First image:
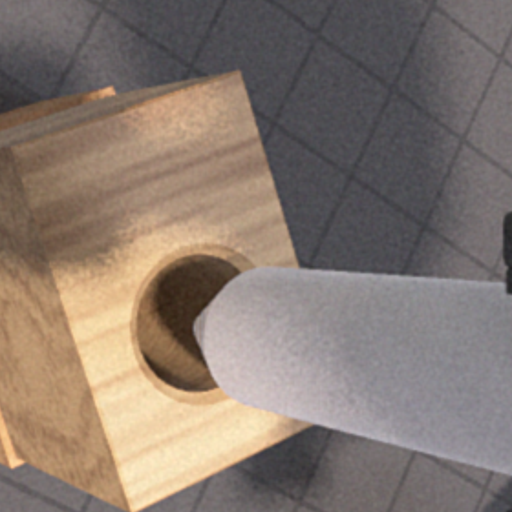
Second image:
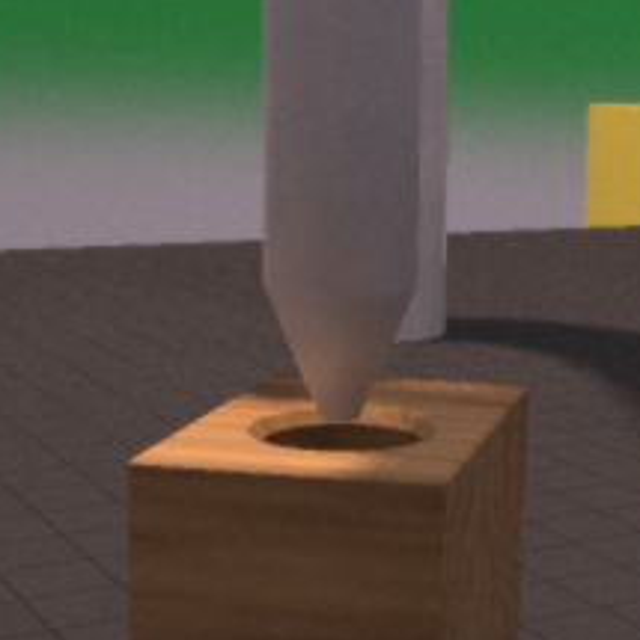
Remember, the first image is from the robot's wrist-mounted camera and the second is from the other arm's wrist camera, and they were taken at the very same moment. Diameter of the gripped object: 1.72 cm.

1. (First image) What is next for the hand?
It's lined up and straight, so push it straight in.
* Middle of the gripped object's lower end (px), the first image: [208, 327]
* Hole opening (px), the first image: [204, 324]
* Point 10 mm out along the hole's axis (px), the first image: [241, 329]
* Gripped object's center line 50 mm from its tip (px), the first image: [444, 366]
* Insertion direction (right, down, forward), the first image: [-0.47, 0.00, 0.88]
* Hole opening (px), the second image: [342, 429]
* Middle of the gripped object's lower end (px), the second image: [339, 418]
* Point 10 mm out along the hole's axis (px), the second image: [343, 343]
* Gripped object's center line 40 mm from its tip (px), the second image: [343, 64]
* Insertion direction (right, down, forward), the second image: [-0.03, 0.98, 0.17]
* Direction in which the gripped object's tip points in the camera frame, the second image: [-0.03, 0.98, 0.17]
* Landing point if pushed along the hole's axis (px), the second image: [339, 429]
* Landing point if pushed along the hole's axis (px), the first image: [203, 327]
